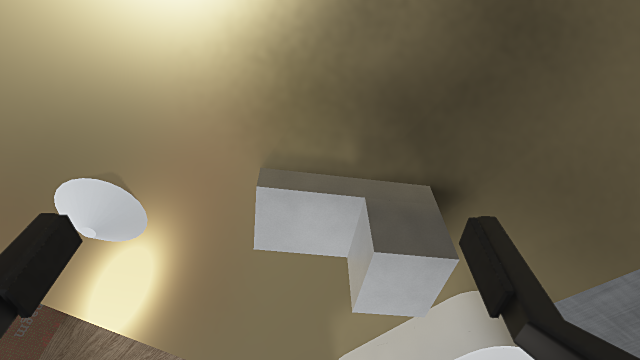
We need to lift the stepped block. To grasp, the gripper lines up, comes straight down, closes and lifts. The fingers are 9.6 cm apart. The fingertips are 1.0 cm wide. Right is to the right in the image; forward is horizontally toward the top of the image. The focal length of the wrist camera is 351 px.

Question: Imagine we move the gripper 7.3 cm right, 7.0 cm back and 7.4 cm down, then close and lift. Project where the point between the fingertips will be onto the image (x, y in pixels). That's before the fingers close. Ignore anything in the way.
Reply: [430, 219]

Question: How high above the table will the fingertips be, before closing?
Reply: 2.0 cm

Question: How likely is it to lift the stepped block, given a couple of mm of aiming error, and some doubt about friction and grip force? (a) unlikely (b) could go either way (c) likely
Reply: c

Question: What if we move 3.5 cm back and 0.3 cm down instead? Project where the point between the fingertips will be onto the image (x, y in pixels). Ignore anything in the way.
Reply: [282, 300]

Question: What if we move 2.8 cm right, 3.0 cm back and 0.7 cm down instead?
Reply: [371, 276]

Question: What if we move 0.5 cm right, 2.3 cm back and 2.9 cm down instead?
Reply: [298, 214]
